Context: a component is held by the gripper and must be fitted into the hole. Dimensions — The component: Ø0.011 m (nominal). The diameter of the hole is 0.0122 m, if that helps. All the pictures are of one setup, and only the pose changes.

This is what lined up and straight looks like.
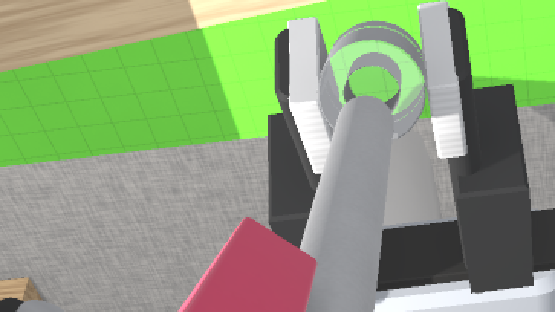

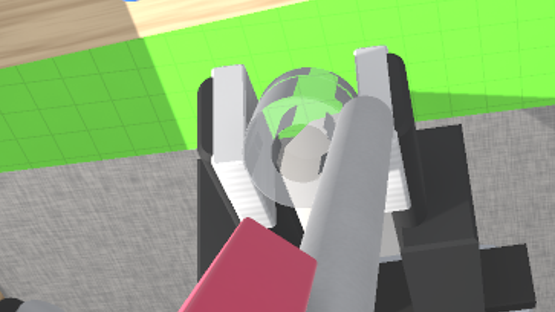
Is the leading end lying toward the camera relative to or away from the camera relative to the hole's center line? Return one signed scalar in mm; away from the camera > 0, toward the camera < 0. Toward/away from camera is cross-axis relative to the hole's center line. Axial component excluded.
-8.4
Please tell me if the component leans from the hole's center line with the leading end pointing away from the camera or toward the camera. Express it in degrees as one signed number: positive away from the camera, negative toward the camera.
1
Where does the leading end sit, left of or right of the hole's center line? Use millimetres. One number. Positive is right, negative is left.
11.3
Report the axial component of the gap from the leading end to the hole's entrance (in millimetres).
0.4 mm

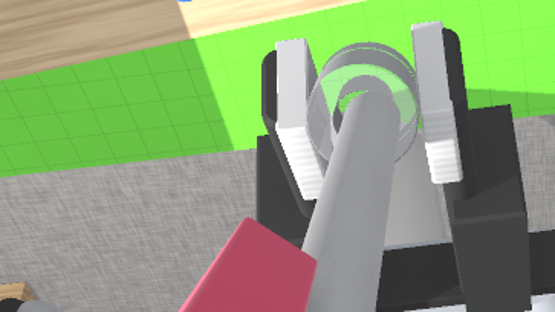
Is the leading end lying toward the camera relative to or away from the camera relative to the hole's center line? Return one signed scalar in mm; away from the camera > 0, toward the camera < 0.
-4.1
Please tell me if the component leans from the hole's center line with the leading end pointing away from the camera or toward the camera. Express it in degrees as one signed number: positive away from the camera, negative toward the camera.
-1
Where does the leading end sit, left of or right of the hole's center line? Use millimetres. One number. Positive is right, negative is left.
2.0
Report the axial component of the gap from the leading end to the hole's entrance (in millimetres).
12.0 mm
